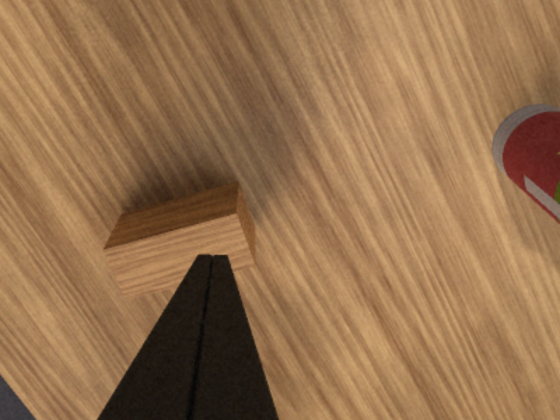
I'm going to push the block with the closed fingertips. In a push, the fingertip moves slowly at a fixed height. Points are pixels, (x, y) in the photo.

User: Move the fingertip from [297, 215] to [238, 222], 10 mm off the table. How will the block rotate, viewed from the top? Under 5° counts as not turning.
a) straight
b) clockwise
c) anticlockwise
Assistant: a
